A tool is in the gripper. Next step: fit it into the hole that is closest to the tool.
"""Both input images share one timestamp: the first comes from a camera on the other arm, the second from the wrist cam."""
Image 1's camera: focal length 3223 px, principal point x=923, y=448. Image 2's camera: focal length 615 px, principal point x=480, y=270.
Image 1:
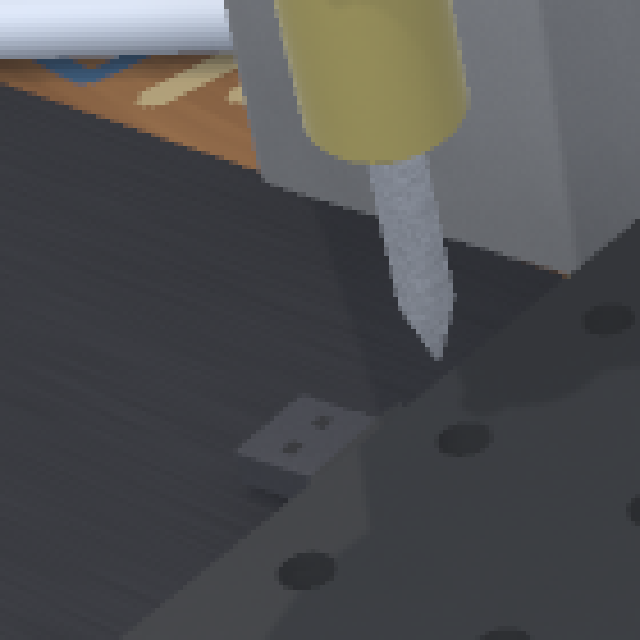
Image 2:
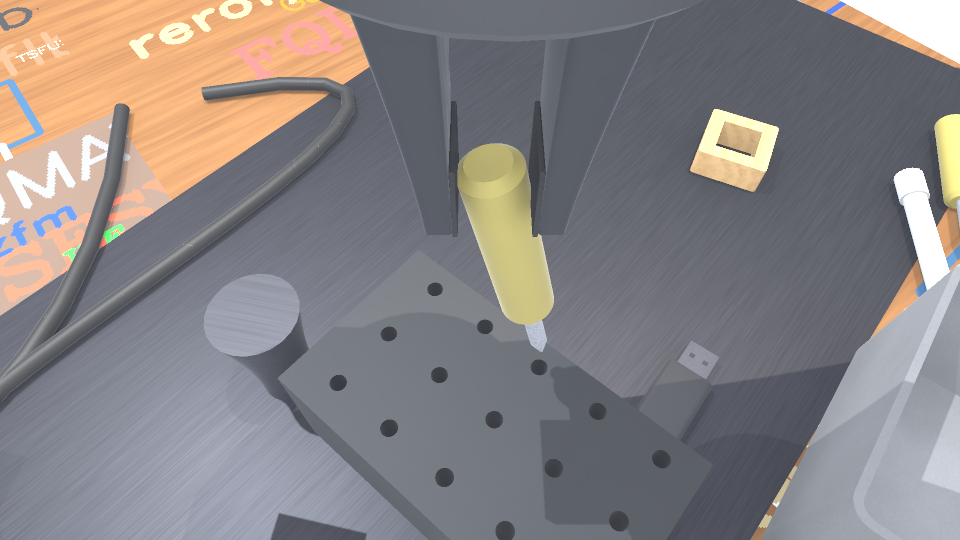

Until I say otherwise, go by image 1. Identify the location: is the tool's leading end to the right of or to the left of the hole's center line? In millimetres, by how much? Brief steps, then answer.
Tip at x=438, y=356, hole at x=464, y=438
Gap along the axis ≈ 9.0 mm
Pushed straight in, it lands at x=453, y=440
Its miss has a component of 11.6 px left
Scale that way ≈ 11.59 px/mm
Offset = 11.6 / 11.59 = 1.0 mm
Answer: left, 1.0 mm
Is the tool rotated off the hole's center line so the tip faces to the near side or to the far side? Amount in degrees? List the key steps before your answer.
Tip at x=438, y=356
30 mm back along its center line: x=382, y=94
If it were straight, that would be at x=383, y=49
The difference has a component of 37.3 px to the near side
At about 6.15 px/mm, that's 37.3 / 6.15 = 6.1 mm
Its top leans asin(6.1 / 30) = 12° that way, so its tip points to the far side
Answer: far side, 12°
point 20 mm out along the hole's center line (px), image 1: x=430, y=246
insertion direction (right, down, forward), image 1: [0.06, 0.80, 0.60]
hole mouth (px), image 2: x=539, y=367
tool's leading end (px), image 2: x=541, y=351
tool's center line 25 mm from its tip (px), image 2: x=529, y=308
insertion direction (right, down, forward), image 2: [0.00, 0.54, 0.84]
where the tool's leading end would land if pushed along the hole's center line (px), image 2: x=538, y=364
